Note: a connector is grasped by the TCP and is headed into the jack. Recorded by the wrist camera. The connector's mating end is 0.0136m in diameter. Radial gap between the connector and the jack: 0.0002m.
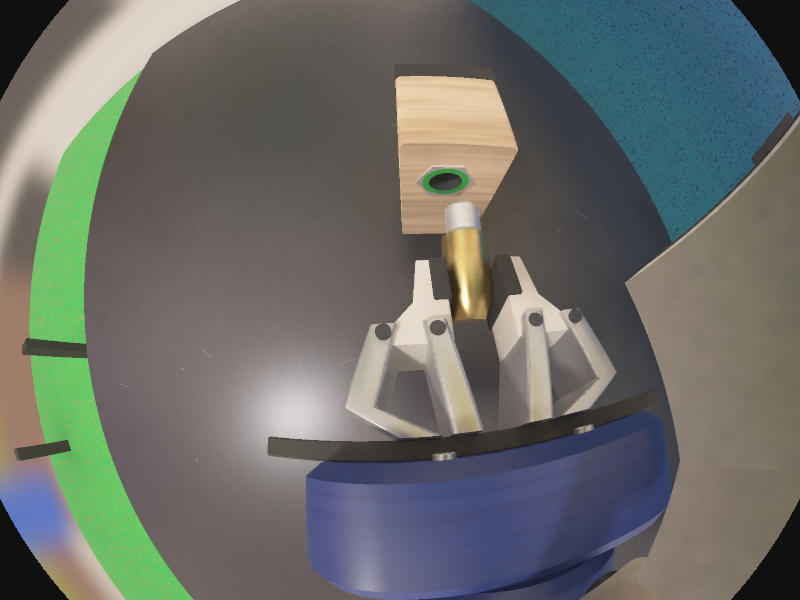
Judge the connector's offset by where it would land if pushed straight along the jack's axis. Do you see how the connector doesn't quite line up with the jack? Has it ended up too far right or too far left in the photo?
It's ended up too far right.
